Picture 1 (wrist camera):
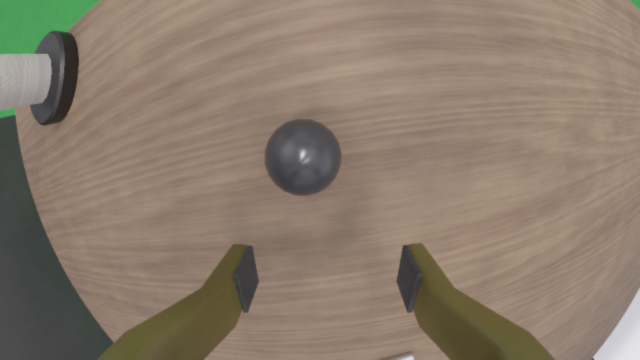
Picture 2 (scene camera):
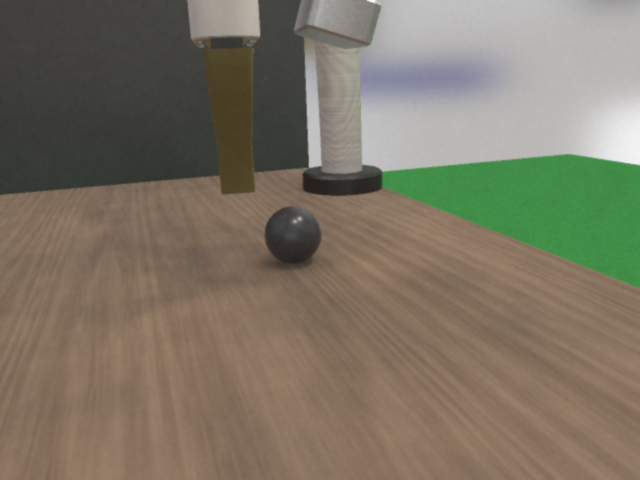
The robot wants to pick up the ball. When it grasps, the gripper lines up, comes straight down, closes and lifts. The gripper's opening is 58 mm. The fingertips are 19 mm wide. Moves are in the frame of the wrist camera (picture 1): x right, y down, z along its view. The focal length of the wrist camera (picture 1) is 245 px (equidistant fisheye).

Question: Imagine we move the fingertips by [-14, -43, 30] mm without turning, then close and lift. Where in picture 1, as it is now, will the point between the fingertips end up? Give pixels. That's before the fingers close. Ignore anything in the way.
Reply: [298, 162]

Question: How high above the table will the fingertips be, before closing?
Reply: 19 mm

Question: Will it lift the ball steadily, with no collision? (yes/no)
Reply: yes
